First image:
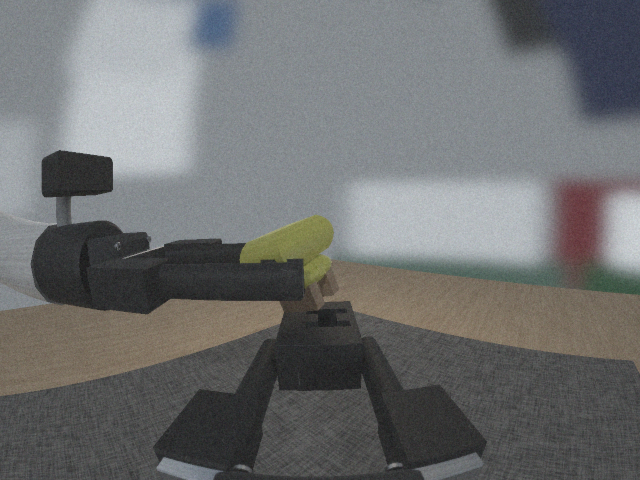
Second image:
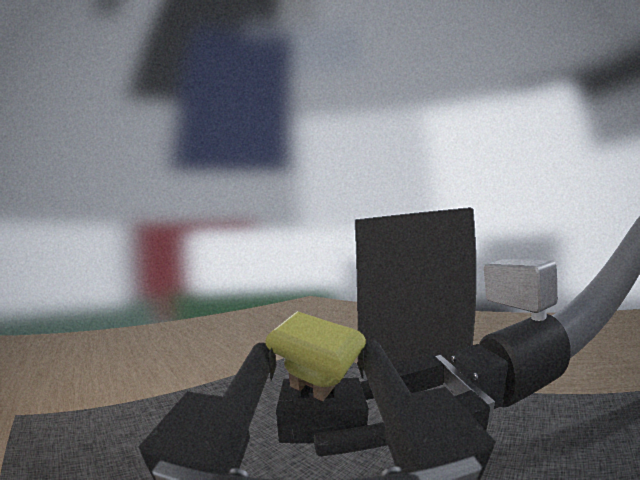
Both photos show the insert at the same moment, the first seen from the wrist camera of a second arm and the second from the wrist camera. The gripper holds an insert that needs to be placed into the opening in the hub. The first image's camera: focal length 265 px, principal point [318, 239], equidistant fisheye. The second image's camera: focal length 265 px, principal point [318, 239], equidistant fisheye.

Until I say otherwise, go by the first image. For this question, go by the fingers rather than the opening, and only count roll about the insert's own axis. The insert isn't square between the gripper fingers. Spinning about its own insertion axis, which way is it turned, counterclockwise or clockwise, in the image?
clockwise
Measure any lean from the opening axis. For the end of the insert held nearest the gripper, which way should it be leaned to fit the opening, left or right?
right
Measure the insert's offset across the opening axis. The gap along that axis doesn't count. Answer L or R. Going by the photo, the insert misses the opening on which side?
L
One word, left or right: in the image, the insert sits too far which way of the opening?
left
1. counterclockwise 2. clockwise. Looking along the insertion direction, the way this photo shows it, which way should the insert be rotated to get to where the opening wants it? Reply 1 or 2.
1
